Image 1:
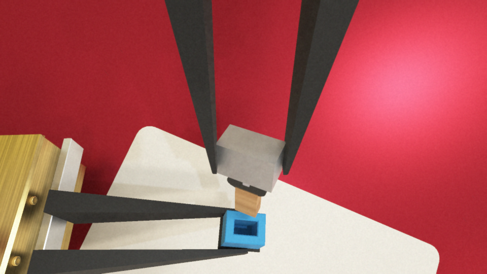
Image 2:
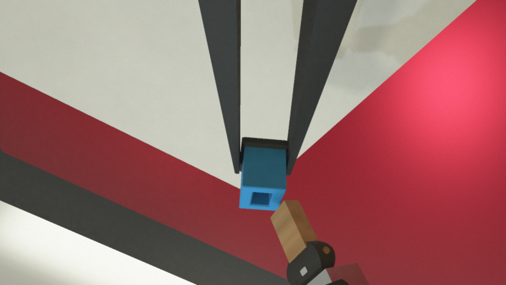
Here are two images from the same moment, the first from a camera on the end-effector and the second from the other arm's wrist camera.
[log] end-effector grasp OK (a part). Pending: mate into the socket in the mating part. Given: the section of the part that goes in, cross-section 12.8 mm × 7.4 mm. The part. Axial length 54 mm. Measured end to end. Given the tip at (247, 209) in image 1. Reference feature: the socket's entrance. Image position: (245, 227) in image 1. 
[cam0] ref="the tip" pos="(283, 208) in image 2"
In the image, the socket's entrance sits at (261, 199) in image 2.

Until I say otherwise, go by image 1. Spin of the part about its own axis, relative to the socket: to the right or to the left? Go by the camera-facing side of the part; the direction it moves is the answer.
left

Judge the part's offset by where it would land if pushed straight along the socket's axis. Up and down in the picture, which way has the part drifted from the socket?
Up

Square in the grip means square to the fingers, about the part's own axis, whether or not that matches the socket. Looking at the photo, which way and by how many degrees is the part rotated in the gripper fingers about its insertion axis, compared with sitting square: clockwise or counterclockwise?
clockwise, 24°

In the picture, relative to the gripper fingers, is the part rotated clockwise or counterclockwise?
It's rotated clockwise.

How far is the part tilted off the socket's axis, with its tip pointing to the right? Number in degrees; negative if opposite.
8

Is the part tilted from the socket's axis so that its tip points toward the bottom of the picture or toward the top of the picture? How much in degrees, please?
down, 21°

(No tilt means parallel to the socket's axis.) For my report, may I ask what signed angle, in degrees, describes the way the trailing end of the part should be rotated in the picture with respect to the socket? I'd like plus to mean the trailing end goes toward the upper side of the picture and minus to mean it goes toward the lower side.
-21°

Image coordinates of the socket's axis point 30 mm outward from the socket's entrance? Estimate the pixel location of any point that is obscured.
(256, 217)

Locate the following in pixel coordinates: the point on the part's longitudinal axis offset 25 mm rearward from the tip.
(249, 181)

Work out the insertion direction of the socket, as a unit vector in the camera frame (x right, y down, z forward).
[-0.17, 0.42, 0.89]

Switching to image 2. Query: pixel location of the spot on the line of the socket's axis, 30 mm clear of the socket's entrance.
(259, 272)

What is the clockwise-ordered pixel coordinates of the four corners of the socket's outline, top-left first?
(253, 192), (272, 194), (268, 206), (250, 205)

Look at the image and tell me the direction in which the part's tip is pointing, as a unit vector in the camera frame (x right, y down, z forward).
[-0.33, -0.71, 0.62]

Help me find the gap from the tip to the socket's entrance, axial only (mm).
3.4 mm

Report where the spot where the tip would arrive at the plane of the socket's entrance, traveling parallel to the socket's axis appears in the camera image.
(283, 201)

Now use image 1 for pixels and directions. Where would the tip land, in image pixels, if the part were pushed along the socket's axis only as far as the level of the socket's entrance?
(246, 210)

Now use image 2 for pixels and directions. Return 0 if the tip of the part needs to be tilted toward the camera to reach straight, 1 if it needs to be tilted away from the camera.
0

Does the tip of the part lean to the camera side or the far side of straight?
It leans to the far side, by 7°.
